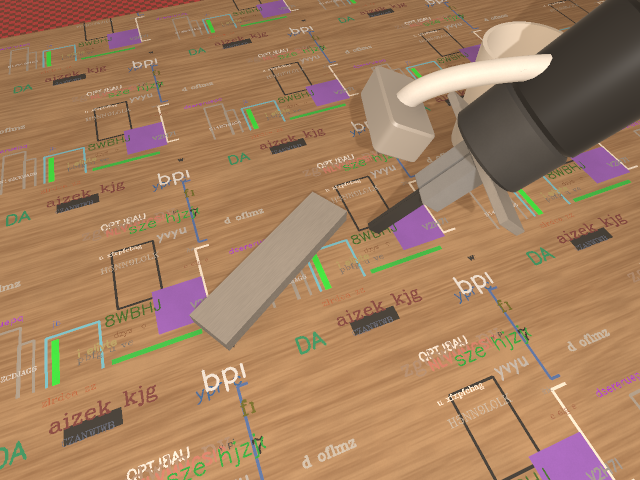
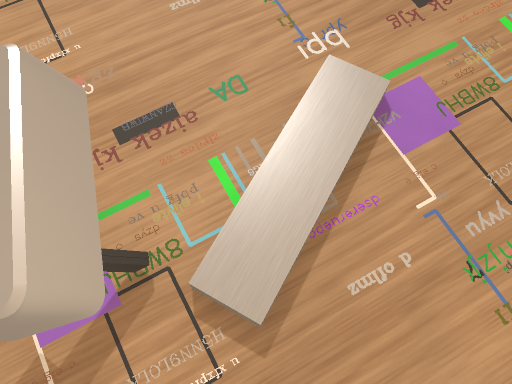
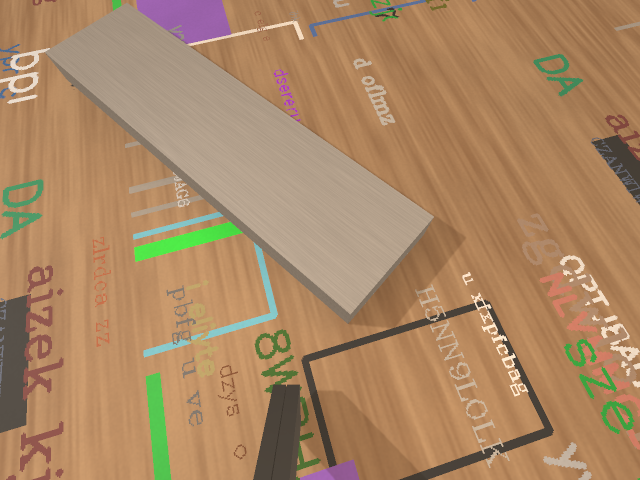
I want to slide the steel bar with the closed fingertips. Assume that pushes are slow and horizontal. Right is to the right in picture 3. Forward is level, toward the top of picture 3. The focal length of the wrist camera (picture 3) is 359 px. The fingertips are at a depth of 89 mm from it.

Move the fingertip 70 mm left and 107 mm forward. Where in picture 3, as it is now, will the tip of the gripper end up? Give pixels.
(111, 88)

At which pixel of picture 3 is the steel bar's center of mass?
(218, 136)

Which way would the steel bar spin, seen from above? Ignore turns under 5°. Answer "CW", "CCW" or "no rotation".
CW
